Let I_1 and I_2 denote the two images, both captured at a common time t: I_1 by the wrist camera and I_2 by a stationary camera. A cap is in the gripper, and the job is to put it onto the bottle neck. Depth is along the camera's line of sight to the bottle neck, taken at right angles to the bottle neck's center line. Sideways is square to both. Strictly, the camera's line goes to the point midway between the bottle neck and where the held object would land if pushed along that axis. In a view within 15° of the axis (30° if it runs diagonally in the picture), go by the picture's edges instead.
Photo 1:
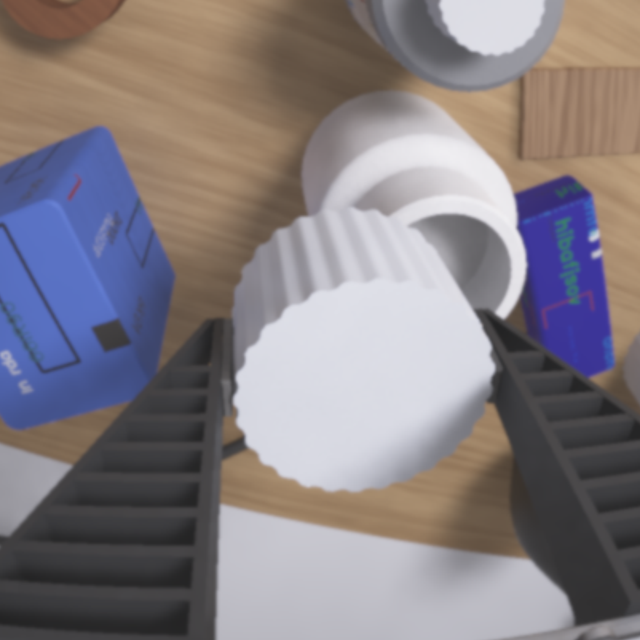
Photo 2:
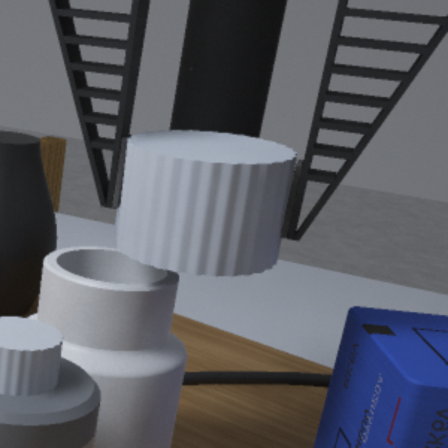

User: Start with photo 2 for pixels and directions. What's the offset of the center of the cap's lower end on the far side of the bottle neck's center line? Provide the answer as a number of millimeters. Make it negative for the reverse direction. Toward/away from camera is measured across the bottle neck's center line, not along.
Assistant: -3.3

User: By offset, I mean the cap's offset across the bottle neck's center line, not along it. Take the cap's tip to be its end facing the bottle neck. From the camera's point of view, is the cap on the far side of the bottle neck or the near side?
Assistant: The near side

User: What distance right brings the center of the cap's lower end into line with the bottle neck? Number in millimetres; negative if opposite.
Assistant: -23.4

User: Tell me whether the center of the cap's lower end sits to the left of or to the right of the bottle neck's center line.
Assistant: right
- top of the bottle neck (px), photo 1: (442,281)
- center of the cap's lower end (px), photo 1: (342,309)
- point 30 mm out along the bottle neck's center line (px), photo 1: (479,359)
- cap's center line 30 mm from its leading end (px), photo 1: (367,396)
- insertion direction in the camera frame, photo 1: [-0.02, -0.47, 0.88]
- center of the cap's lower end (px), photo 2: (195,250)
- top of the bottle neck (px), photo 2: (111,265)
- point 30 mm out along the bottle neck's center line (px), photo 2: (125,166)
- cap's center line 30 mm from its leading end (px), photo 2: (211,146)
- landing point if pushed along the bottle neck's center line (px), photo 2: (190,280)
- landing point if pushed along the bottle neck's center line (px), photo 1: (337,288)

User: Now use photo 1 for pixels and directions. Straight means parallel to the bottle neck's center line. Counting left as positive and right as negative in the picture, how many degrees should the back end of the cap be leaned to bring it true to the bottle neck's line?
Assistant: 2.0°

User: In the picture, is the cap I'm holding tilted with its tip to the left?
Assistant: Yes
